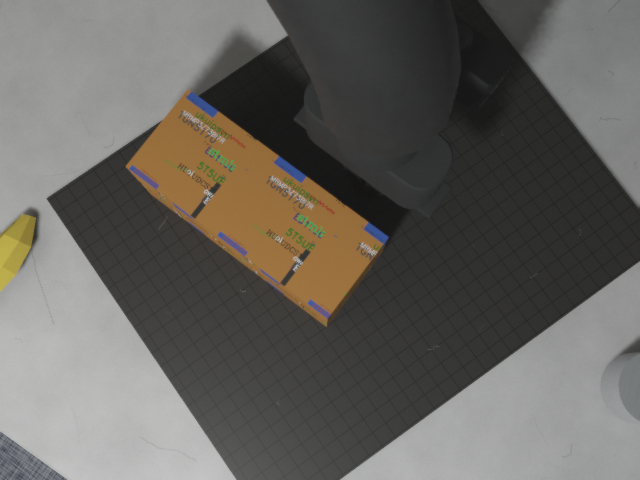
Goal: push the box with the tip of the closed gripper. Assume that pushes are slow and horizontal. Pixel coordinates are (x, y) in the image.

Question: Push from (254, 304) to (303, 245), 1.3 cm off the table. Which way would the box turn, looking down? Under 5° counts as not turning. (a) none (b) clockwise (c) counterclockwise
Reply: c
